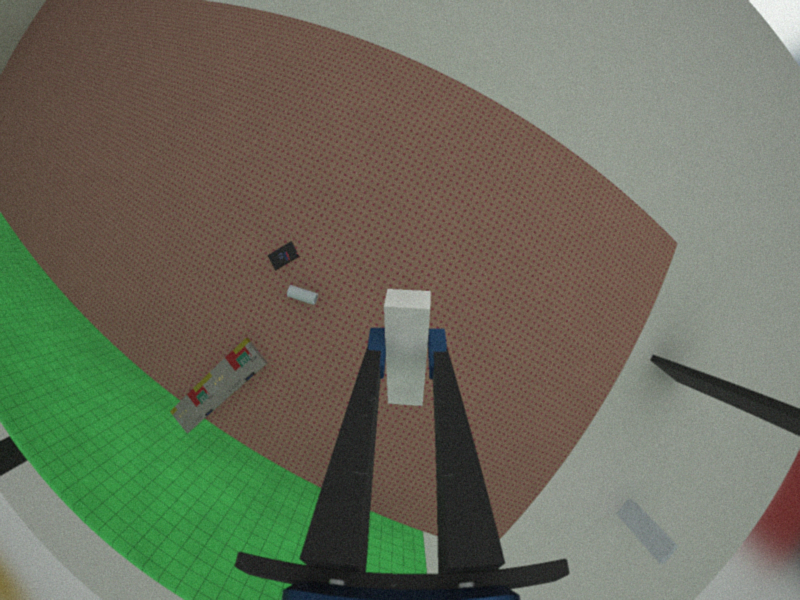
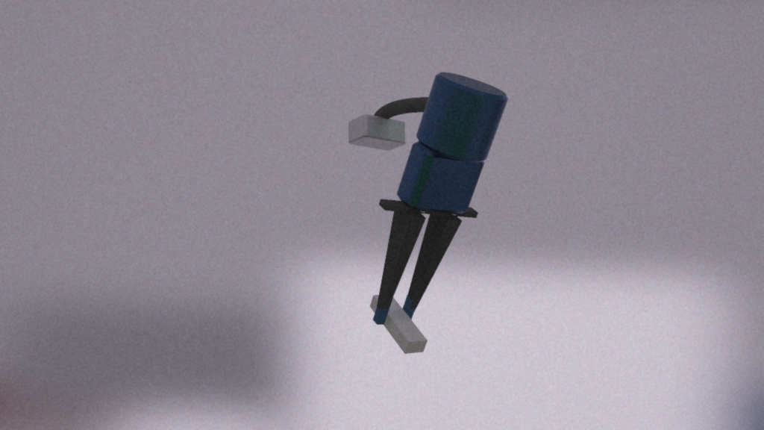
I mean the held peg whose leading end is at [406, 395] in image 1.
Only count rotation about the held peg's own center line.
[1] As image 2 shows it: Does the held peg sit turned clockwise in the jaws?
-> no
